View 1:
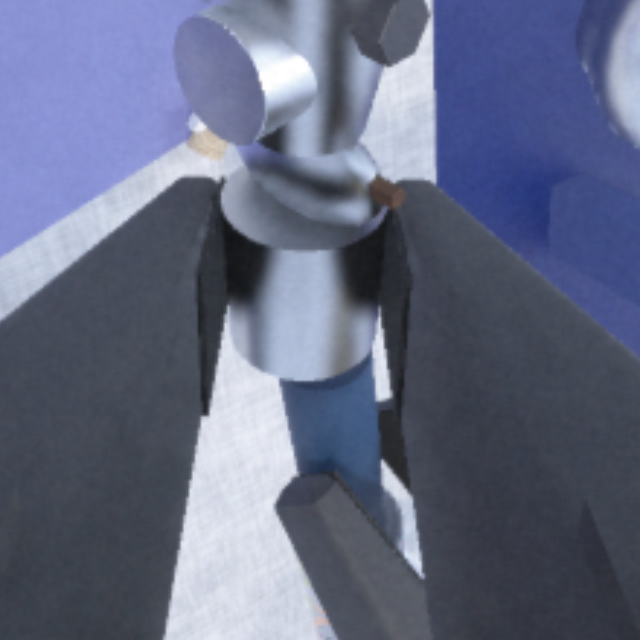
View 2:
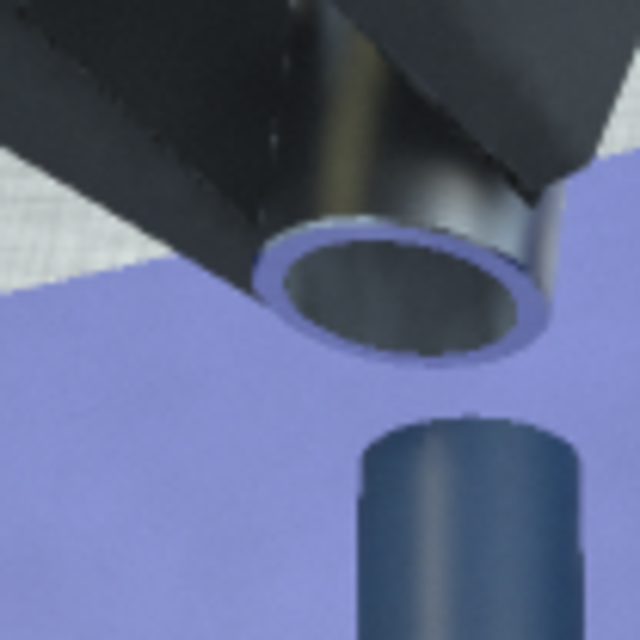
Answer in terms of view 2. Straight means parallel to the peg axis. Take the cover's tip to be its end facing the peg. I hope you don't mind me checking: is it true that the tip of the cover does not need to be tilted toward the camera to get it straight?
No
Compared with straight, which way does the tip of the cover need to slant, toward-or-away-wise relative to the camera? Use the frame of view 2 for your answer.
Toward the camera
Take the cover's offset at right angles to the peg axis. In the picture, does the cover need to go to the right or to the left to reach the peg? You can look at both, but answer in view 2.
It needs to go to the right.
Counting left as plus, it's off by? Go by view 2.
4.3 mm
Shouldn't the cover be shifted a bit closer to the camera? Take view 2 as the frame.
No
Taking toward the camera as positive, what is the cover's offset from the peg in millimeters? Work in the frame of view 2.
1.7 mm
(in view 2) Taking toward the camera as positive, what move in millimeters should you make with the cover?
-1.7 mm
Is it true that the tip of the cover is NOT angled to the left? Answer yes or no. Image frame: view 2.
no
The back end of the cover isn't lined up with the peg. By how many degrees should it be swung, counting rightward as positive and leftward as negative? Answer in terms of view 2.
-6.8°
